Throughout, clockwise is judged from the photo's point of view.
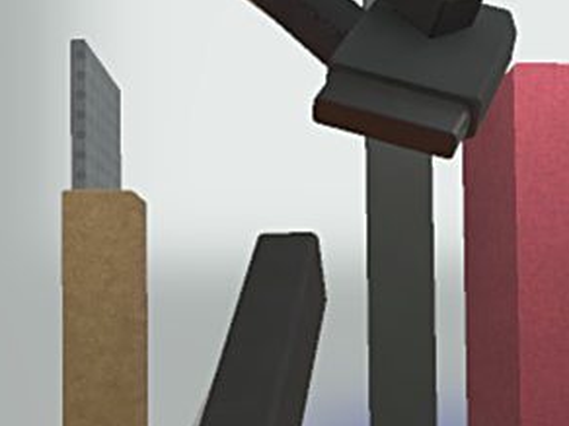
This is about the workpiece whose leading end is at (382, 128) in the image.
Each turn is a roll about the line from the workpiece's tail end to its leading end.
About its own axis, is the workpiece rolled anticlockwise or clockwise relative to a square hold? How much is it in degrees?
anticlockwise, 12°
